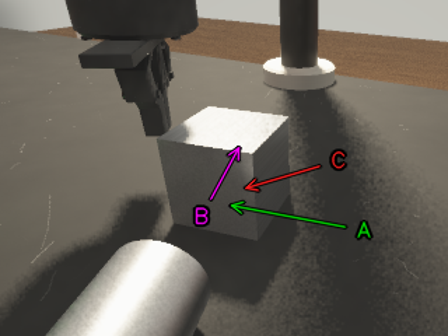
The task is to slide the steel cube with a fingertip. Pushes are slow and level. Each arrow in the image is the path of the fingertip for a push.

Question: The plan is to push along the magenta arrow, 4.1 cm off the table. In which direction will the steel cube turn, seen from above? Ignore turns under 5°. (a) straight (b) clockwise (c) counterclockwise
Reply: c
